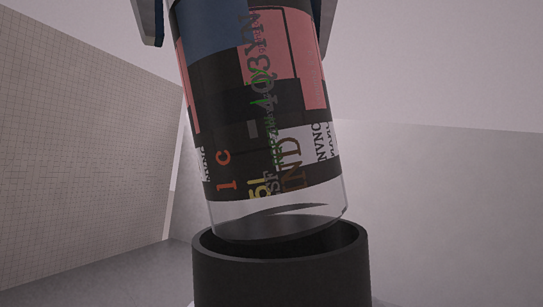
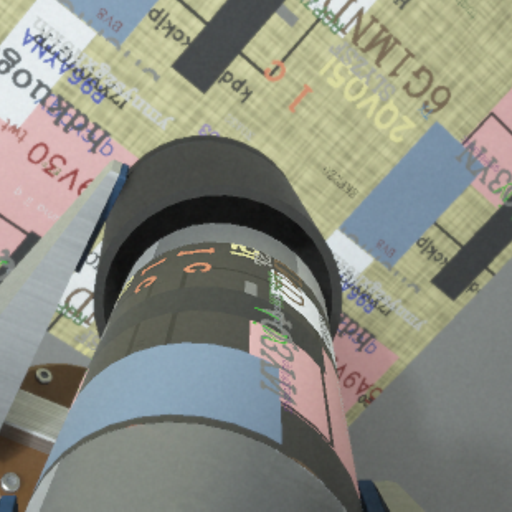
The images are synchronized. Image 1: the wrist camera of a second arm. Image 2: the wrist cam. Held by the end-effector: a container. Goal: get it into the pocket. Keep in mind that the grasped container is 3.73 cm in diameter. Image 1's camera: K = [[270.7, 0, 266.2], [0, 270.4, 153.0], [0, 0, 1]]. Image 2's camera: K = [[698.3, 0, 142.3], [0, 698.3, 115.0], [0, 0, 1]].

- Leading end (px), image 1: (280, 220)
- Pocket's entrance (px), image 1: (278, 230)
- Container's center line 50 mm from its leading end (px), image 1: (245, 41)
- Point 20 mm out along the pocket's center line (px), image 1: (274, 159)
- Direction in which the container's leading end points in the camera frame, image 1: [0.19, 0.98, 0.03]
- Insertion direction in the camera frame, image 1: [0.05, 1.00, -0.03]
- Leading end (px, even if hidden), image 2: (222, 315)
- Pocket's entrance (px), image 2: (217, 304)
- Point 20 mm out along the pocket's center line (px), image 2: (228, 363)
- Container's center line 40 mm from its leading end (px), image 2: (203, 466)
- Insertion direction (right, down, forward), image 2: [0.02, -0.21, 0.98]
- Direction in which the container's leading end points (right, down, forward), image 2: [0.17, -0.21, 0.96]
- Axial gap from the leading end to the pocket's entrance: 3.0 mm
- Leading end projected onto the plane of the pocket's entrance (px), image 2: (220, 307)
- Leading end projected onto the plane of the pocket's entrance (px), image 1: (281, 231)

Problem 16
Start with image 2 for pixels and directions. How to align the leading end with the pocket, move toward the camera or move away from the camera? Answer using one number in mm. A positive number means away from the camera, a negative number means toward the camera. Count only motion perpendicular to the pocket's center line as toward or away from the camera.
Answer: -0.8

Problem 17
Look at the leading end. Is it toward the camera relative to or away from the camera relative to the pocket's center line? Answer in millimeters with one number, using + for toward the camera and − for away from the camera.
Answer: -0.8

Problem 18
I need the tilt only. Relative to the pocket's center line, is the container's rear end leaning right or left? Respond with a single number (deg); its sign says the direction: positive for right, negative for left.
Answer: -9

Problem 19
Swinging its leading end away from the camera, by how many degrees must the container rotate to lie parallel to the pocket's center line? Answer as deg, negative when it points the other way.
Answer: -2

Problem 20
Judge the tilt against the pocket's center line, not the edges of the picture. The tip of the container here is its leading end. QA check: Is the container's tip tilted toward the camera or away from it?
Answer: The tip is tilted 2° away from the camera.
